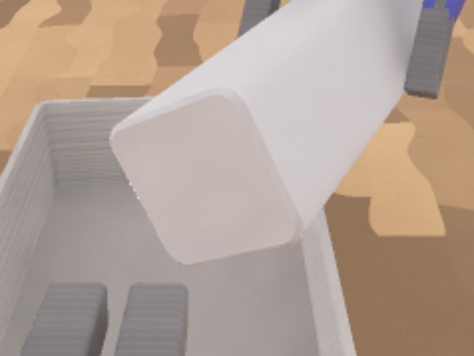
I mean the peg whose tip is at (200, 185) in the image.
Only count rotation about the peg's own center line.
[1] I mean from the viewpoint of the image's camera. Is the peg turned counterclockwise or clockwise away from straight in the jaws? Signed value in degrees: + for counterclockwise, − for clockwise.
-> 28
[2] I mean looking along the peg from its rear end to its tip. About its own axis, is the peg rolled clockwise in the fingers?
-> Yes
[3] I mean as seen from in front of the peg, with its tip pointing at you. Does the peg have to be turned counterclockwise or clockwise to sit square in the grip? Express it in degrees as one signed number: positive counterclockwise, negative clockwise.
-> -28
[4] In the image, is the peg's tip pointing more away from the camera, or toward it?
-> Toward
